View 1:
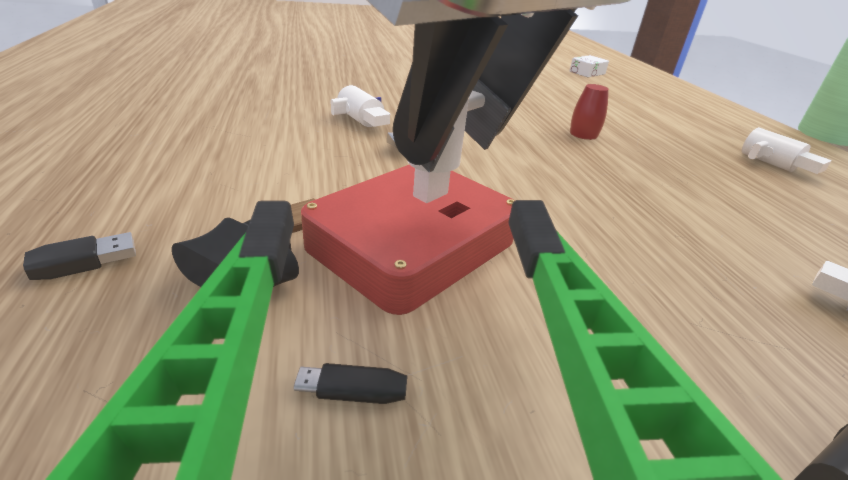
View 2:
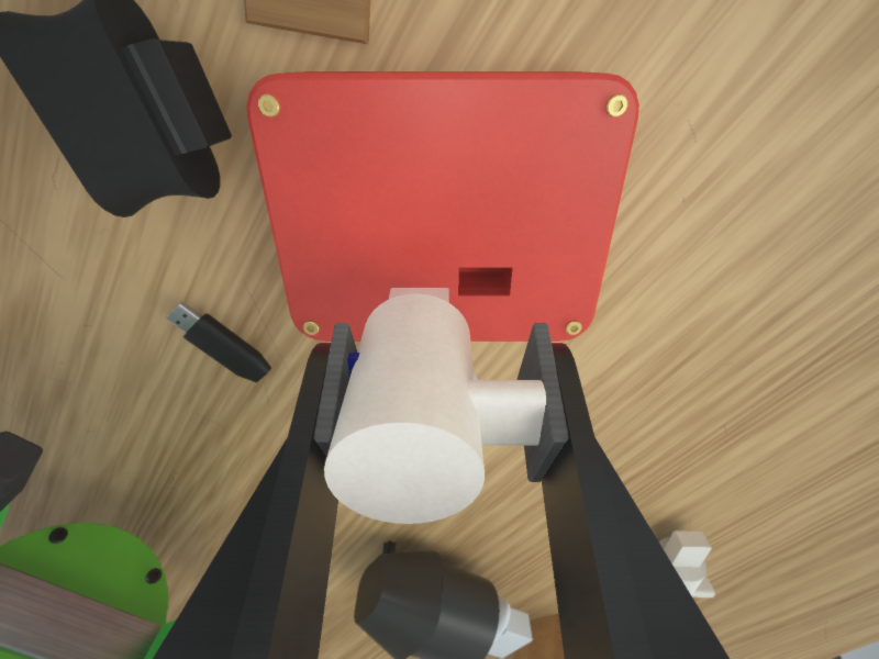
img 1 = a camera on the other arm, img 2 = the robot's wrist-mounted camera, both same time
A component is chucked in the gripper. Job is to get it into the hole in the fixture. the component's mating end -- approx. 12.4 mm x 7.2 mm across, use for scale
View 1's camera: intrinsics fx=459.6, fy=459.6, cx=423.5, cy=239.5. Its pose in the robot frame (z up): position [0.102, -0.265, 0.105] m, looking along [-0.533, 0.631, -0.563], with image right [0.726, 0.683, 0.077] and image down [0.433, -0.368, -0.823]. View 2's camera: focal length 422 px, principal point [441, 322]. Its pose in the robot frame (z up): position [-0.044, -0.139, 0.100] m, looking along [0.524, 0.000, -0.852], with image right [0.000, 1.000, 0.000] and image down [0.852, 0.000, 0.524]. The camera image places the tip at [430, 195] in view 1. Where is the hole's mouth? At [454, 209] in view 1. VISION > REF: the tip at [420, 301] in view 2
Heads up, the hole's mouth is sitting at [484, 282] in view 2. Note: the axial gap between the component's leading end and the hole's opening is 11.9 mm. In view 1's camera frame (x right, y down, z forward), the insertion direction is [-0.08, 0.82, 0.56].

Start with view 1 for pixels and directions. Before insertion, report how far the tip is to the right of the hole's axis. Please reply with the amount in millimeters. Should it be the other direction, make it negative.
-10
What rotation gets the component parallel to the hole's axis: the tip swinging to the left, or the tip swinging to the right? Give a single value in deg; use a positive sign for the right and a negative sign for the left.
0
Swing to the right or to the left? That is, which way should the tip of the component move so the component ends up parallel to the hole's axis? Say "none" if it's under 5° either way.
none
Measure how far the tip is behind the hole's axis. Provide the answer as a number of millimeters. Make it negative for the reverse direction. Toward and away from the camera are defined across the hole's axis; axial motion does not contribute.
-11
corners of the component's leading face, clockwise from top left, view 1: [413, 196], [434, 187], [446, 193], [426, 203]
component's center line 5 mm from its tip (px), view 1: [431, 183]
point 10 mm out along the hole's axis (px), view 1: [457, 188]
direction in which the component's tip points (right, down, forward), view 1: [-0.08, 0.82, 0.56]
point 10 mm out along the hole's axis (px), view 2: [488, 301]
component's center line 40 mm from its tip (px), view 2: [408, 439]
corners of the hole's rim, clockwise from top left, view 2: [458, 267], [512, 267], [509, 296], [458, 296]
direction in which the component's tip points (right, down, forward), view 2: [0.00, -0.52, 0.85]
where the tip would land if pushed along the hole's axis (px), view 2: [422, 278]
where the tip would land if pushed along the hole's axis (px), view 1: [428, 220]
